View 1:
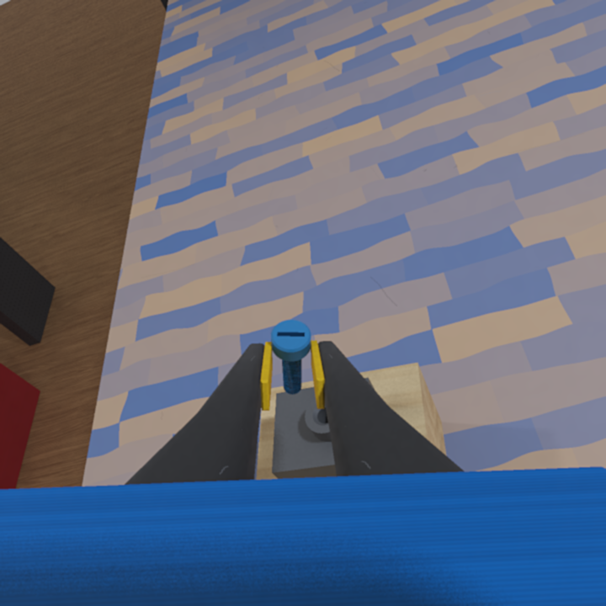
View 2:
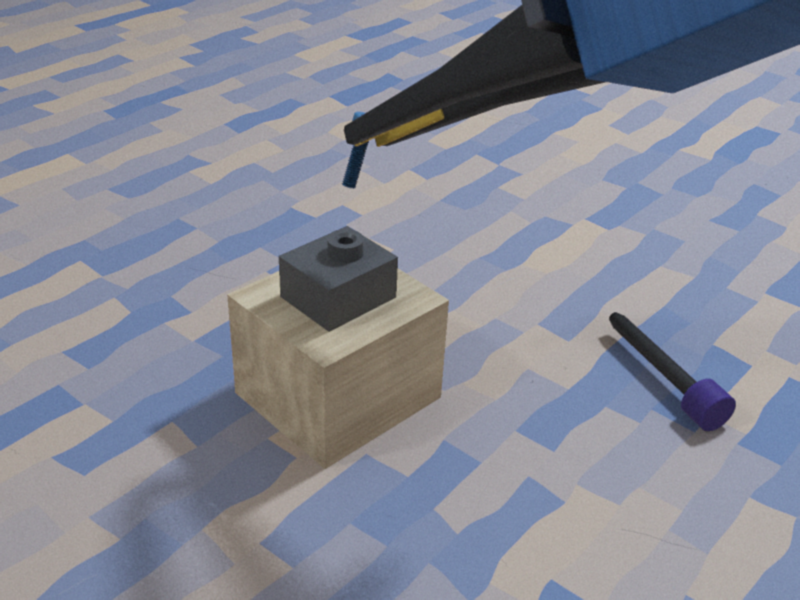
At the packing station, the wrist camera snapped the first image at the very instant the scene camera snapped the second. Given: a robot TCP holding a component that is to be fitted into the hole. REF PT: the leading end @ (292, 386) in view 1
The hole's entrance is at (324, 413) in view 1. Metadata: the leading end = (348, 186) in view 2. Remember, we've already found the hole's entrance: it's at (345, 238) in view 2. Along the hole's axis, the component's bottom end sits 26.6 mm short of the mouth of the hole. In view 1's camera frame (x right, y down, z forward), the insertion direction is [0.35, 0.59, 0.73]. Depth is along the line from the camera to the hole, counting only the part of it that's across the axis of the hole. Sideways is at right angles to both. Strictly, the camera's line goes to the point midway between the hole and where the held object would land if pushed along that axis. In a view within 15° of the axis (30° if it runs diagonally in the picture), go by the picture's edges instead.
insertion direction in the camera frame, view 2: [-0.04, 0.81, 0.58]
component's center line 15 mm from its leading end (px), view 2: (358, 150)
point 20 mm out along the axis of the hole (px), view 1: (305, 386)
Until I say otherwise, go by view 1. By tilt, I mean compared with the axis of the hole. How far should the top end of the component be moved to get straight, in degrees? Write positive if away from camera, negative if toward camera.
+11.1°
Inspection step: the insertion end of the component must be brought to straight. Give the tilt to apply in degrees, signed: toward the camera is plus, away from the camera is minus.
11.1°
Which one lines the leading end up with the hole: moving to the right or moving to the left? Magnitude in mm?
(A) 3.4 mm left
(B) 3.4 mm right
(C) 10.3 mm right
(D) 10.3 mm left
B
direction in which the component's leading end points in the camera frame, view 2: [-0.29, 0.89, 0.34]
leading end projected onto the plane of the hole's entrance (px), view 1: (320, 423)
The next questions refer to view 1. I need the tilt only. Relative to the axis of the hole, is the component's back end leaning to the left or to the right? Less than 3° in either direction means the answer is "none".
right
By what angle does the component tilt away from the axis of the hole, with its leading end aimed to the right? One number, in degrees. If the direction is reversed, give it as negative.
-17.3
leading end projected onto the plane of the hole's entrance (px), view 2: (348, 243)
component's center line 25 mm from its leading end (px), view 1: (291, 342)
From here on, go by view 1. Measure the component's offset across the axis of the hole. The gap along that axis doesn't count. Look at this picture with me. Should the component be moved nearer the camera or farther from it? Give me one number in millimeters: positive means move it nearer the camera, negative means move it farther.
-2.1 mm
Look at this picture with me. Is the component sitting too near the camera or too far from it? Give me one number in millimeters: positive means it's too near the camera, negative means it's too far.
+2.1 mm
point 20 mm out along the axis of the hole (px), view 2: (345, 196)
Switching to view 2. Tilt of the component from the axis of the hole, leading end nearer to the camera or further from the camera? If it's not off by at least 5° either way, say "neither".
nearer
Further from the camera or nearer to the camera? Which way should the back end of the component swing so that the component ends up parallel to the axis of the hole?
nearer
